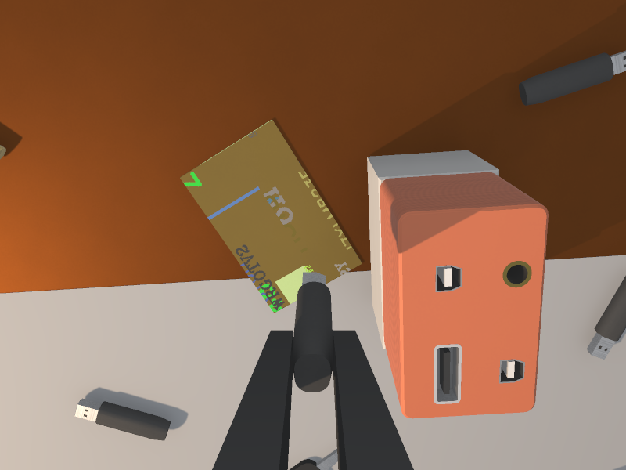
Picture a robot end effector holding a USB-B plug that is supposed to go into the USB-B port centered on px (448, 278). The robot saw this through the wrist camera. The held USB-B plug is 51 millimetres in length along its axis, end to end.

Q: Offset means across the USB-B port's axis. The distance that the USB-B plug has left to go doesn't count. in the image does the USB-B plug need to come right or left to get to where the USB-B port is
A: right

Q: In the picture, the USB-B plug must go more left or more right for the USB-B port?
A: More right

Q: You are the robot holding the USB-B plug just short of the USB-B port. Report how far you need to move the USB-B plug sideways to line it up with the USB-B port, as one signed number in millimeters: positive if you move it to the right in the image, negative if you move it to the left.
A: +42.0 mm
